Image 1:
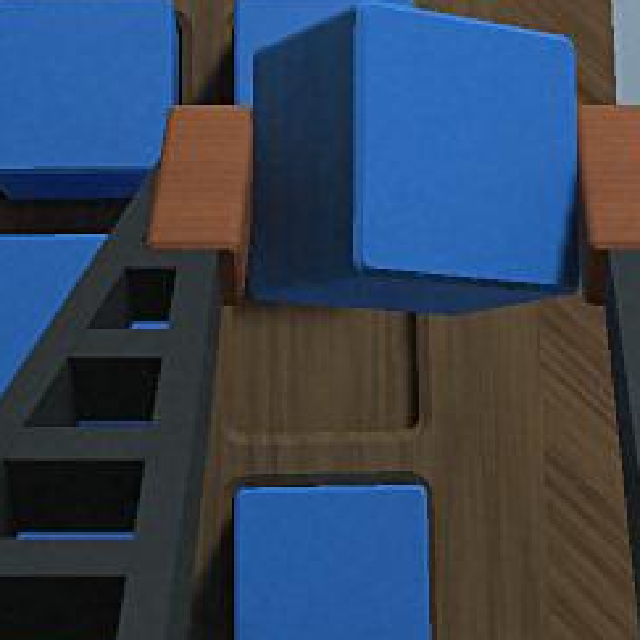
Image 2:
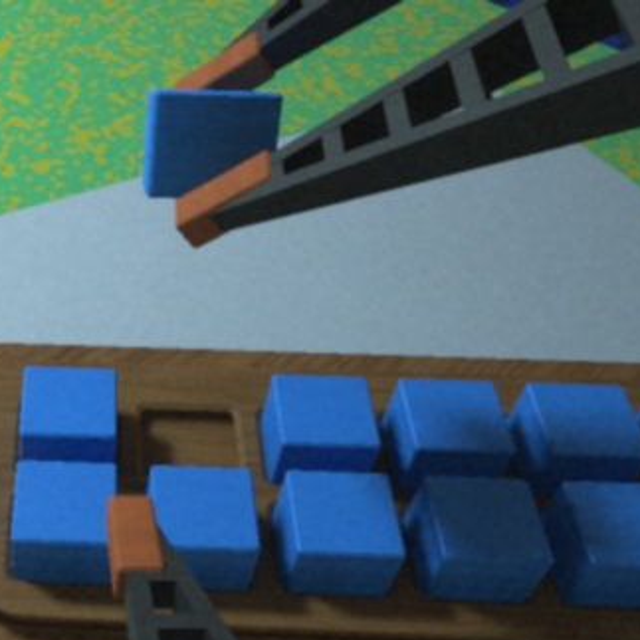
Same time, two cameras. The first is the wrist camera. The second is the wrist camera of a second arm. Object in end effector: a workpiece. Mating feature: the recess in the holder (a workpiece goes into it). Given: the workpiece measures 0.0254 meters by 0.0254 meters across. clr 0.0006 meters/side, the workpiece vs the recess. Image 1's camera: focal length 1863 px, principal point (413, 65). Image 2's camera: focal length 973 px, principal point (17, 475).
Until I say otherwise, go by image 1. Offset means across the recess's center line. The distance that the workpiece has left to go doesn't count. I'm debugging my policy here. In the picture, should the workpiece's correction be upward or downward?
Downward

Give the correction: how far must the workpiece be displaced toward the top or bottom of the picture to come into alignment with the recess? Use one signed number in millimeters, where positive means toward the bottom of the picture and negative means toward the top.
+7 mm

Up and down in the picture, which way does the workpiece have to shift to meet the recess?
Down

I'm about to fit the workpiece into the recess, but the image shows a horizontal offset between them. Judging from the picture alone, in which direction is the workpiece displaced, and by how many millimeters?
Right, 1 mm.

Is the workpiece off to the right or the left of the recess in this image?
The right

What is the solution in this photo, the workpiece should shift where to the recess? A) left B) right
A

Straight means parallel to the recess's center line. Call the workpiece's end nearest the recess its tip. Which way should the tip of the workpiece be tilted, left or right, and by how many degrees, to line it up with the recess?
Right, 29 degrees

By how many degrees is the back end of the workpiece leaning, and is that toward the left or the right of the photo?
29°, toward the right.
